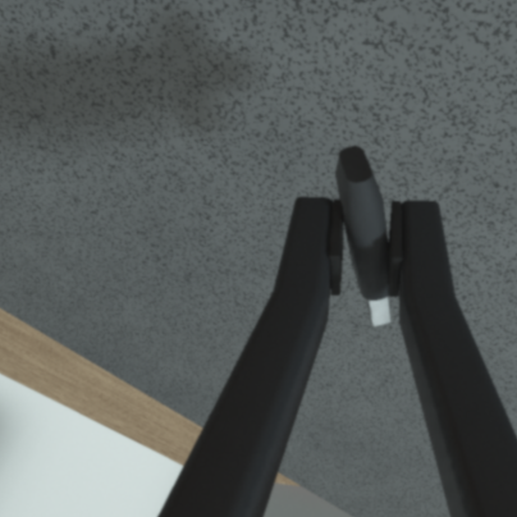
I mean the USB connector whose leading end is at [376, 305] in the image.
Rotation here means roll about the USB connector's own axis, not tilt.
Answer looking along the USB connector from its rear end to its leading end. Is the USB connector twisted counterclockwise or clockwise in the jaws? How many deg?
Counterclockwise, 15°
